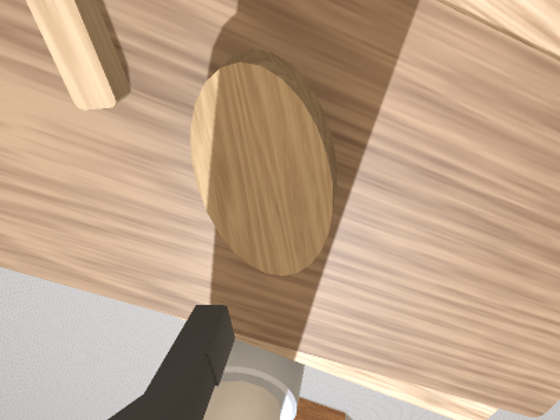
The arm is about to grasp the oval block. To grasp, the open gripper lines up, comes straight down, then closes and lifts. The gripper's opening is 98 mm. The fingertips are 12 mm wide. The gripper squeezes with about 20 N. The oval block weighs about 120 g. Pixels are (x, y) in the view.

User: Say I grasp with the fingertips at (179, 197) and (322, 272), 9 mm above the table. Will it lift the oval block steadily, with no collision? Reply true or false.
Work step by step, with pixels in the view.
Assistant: Way in: clear.
The fingers overlap it by 18 mm from their tips.
They meet a corner or a slope.
That's too steep for friction to hold.
Answer: false
